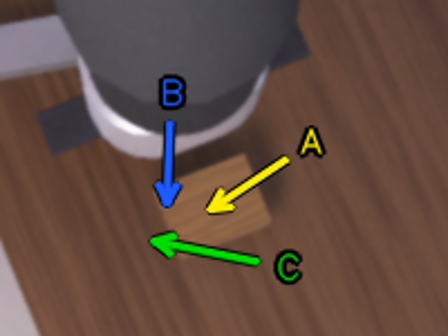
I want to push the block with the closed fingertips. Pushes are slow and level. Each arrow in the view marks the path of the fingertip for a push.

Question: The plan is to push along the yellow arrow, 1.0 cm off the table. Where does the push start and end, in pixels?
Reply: From (285, 159) to (211, 209)

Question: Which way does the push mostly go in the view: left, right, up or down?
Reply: left

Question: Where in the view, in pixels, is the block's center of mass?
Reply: (212, 207)

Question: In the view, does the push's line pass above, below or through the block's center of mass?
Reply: Through it

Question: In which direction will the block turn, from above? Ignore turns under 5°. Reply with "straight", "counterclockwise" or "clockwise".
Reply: straight
